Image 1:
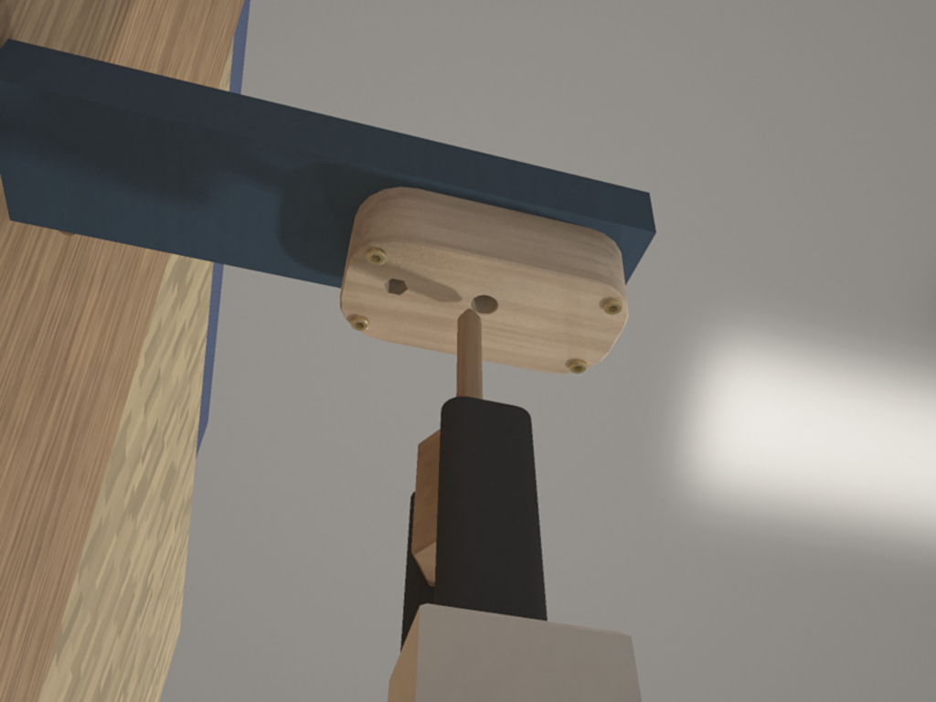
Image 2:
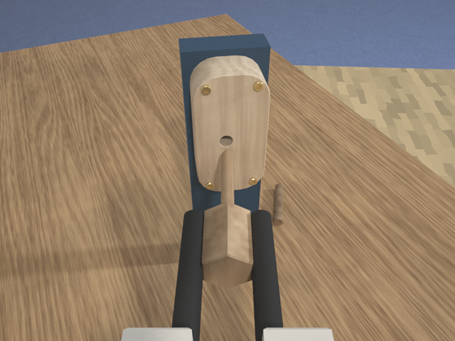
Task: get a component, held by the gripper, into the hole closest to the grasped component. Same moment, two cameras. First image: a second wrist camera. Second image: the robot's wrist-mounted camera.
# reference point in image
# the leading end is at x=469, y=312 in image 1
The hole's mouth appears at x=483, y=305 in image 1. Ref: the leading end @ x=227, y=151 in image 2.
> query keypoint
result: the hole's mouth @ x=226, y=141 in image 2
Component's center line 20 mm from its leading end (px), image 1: x=469, y=375
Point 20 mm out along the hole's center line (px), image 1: x=481, y=376
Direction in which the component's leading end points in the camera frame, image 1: [0.00, -0.66, 0.75]
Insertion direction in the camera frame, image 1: [0.03, -0.76, 0.65]
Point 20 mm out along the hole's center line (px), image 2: x=233, y=170
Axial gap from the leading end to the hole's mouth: 2.9 mm
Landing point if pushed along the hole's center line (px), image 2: x=226, y=147
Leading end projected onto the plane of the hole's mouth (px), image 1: x=469, y=302
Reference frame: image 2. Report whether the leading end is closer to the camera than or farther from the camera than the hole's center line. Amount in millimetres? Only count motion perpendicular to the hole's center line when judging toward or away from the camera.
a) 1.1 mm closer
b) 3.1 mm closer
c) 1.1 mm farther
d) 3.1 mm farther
d
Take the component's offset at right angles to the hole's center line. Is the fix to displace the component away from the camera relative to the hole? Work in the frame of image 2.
No
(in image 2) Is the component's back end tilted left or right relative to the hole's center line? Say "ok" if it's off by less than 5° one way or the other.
Left
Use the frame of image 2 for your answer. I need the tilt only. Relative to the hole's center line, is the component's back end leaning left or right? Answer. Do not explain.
Left
